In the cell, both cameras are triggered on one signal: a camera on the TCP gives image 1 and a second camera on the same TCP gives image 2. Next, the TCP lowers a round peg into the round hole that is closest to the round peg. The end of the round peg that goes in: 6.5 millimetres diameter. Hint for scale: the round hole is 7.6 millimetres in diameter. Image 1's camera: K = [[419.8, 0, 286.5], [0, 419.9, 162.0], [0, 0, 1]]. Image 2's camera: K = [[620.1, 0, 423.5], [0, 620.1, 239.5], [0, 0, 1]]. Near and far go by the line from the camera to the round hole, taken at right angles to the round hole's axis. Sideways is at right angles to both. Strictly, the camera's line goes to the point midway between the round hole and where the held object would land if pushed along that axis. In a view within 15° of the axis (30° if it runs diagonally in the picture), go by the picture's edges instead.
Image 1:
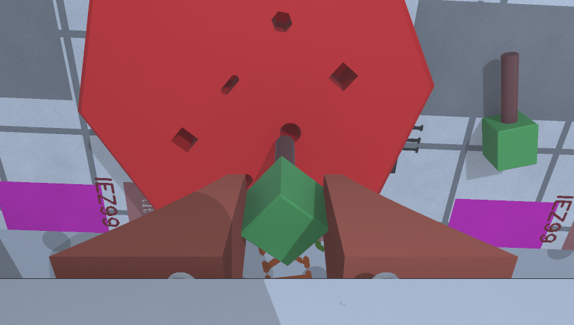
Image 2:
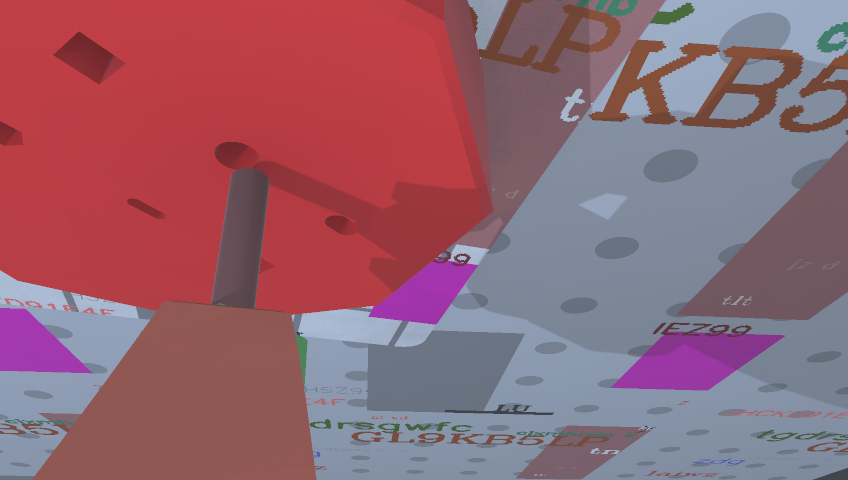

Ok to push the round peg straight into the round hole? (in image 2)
Not yet. Swing the round peg's rear end 2° to the left, pivoting on its tip. Shift the round peg 0.29 cm to the left and 0.15 cm nearer to the camera. Then slide it straight in.

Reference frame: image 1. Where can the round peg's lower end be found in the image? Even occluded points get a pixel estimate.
(285, 143)

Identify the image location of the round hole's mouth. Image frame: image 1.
(290, 133)

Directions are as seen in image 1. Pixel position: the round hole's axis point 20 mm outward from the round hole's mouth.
(290, 159)

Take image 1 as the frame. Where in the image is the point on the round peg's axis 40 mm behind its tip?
(284, 212)

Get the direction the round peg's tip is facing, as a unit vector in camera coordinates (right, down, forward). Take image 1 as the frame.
[0.00, -0.50, 0.87]

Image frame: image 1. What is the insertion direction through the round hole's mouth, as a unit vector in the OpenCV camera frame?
[0.00, -0.46, 0.89]

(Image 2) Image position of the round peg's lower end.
(250, 178)

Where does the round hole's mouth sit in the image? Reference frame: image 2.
(237, 156)

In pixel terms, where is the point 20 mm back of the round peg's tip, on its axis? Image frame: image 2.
(236, 280)

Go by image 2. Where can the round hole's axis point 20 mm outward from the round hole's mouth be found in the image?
(216, 256)

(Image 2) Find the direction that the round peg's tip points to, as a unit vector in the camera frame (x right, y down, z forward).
[-0.04, -0.85, 0.53]

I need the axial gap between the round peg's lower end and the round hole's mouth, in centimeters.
0.29 cm

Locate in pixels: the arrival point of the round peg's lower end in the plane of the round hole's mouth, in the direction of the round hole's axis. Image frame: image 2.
(253, 165)

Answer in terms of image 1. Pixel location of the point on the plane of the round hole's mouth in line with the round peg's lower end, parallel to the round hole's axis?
(285, 139)
